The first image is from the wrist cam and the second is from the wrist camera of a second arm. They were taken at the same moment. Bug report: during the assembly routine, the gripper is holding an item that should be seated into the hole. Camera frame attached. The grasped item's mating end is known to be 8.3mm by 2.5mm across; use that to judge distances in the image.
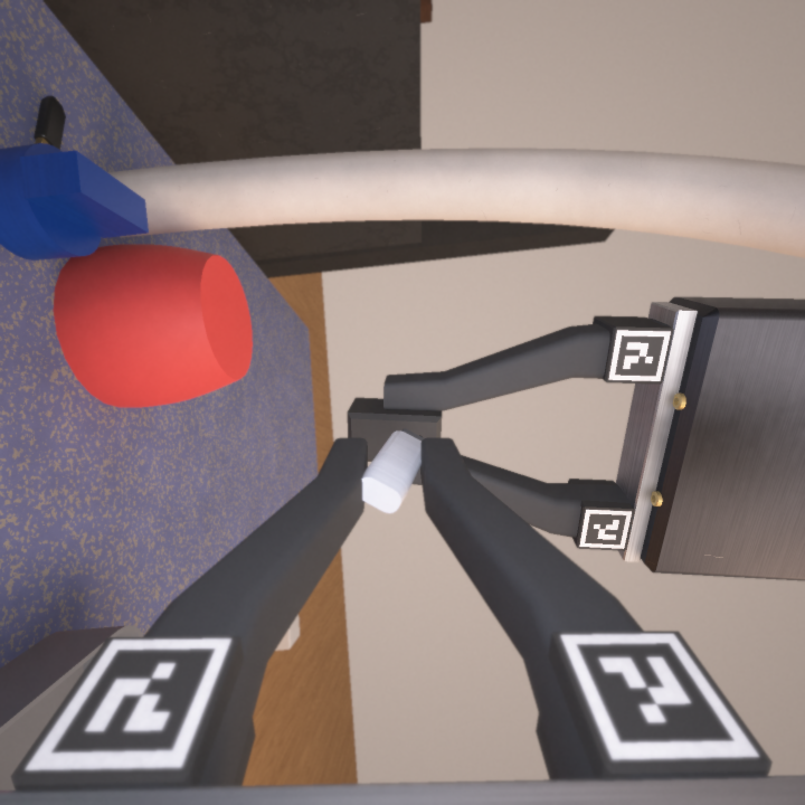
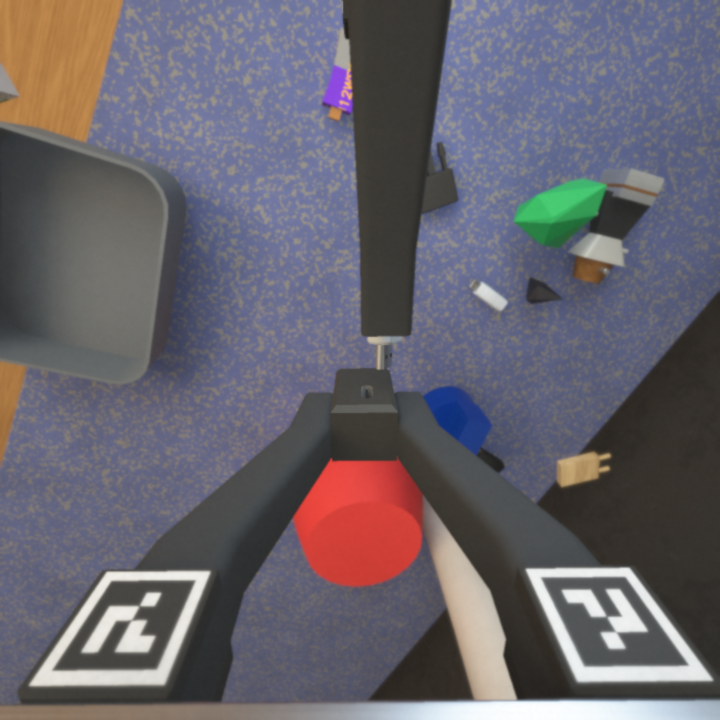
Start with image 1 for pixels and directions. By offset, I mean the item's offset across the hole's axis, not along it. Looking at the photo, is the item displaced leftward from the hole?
No

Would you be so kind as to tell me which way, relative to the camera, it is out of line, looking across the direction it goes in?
Toward the camera

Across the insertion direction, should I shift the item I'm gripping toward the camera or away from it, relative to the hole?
I should shift it away from the camera.

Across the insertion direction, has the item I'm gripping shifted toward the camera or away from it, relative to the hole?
It has shifted toward the camera.

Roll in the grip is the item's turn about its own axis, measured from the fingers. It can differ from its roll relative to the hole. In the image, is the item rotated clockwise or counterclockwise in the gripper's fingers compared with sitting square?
clockwise

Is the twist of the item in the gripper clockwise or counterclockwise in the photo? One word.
clockwise

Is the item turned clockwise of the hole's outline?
Yes.

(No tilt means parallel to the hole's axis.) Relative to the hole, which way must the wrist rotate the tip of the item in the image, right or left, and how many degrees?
Left, 9.2 degrees

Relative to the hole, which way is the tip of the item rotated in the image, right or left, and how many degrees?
Right, 9.2 degrees

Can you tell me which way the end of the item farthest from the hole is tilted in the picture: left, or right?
Left
